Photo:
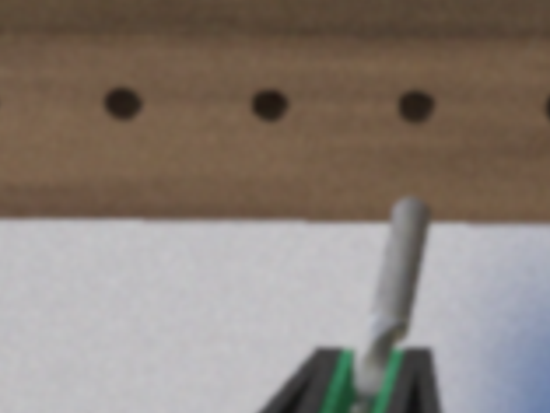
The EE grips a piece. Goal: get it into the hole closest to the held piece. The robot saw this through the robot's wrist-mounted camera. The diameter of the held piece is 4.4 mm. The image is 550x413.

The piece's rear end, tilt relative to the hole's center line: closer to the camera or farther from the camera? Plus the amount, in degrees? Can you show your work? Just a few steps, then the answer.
Leading end at (412, 213)
30 mm back along its center line: (380, 364)
If it were straight, that would be at (375, 381)
The difference has a component of 17.0 px closer to the camera
At about 7.96 px/mm, that's 17.0 / 7.96 = 2.1 mm
Its rear end leans asin(2.1 / 30) = 4° that way, so its leading end points farther from the camera
Answer: Closer, 4°
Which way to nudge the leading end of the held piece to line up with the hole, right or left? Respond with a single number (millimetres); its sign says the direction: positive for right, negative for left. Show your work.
Leading end at (412, 213), hole at (417, 107)
Gap along the axis ≈ 23.0 mm
Pushed straight in, it lands at (435, 108)
Its miss has a component of 18.0 px right
Scale that way ≈ 8.14 px/mm
Offset = 18.0 / 8.14 = 2.2 mm
Answer: -2.2
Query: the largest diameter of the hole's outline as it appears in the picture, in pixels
39 px
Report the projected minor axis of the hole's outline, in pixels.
33 px
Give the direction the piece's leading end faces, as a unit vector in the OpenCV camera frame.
[0.00, -0.40, 0.91]
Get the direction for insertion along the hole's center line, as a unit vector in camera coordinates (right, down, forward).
[0.02, -0.47, 0.88]
